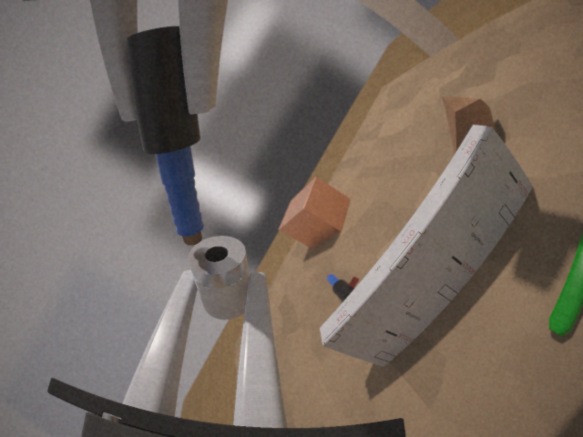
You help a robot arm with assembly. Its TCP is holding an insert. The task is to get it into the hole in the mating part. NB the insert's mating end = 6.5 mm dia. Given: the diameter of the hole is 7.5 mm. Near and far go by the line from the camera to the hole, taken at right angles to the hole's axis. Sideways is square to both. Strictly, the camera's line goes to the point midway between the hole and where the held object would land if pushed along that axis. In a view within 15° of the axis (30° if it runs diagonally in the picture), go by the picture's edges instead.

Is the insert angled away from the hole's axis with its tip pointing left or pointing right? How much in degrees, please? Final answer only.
0°

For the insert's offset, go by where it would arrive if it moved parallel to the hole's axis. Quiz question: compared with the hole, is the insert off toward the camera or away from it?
Away from it

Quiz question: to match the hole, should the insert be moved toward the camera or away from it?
Toward it

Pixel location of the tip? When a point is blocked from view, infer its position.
[193, 239]

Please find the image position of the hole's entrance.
[216, 253]

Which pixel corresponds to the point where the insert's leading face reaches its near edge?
[194, 245]

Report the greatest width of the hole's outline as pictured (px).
22 px

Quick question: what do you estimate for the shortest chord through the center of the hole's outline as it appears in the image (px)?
14 px

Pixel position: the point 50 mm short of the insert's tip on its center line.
[163, 84]

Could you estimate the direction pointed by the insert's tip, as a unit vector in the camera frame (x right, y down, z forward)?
[0.00, 0.81, 0.58]

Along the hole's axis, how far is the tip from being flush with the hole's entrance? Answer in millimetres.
4 mm

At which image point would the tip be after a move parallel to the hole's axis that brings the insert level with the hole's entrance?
[195, 248]

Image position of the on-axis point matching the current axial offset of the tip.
[214, 244]
